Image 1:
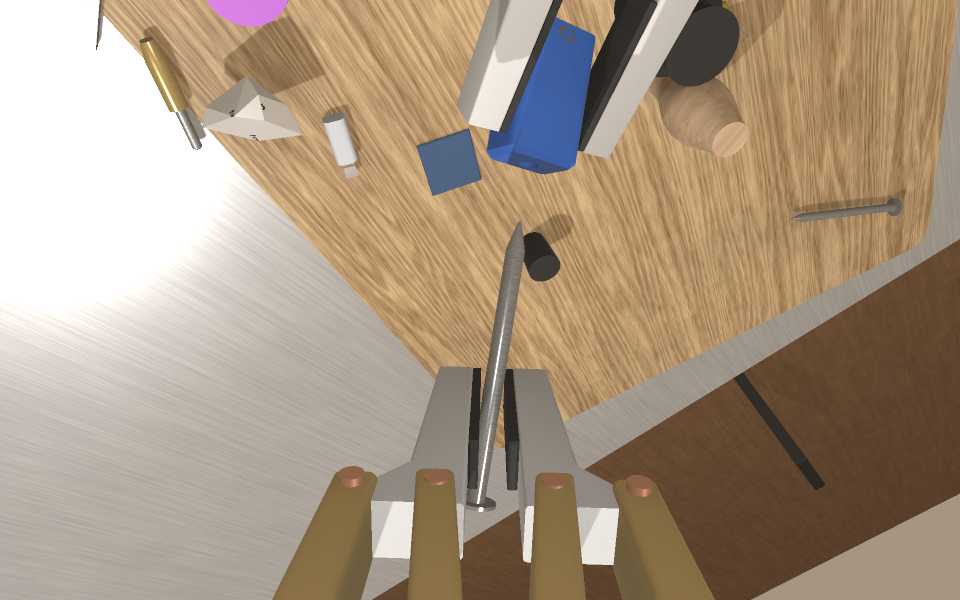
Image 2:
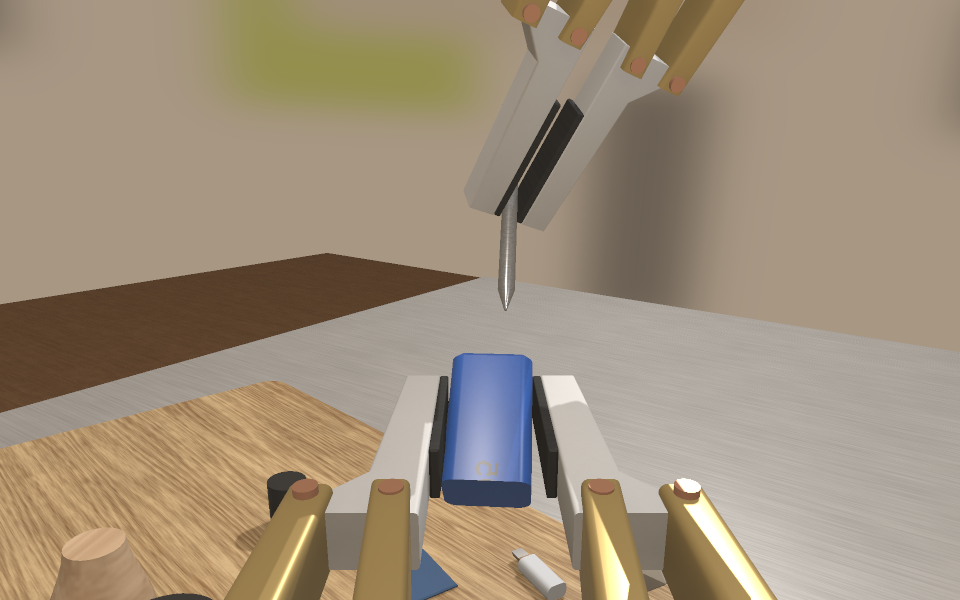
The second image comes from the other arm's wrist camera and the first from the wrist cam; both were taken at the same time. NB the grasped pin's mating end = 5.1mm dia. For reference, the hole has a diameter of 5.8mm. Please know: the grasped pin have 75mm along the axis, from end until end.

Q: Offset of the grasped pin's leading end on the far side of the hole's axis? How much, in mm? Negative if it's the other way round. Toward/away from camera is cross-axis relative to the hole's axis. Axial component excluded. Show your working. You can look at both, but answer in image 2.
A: Image 2: tip at [505, 310], hole at [492, 369]
Image 1: tip at [520, 221], hole at [528, 164]
Let g be the gap along the axis, d the offset away from image 2's camera, and s the offset to the right in image 2
s ≈ 3.0 mm
In image 2 it looks 17.2 mm out along the axis: 0.85 g - 0.53 d + 0.01 s = 17.2
In image 1 it looks 14.8 mm out along the axis: 0.97 g + 0.2 d - 0.12 s = 14.8
Solving: g = 16.8 mm, d = -5.5 mm
=> -5.5
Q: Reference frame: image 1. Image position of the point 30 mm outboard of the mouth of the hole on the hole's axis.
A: [511, 272]
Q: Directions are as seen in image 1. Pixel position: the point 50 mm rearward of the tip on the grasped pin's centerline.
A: [490, 408]
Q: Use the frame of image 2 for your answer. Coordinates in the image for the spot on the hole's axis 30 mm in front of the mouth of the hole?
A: [496, 286]
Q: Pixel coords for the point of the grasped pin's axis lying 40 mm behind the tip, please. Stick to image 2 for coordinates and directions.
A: [509, 213]
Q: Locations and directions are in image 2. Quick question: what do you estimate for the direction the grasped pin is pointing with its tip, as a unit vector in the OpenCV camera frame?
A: [-0.06, 0.79, -0.61]
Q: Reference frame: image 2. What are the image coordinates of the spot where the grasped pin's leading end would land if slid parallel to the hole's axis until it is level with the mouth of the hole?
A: [503, 358]
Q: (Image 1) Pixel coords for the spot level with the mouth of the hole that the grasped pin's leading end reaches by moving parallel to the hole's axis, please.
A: [530, 159]
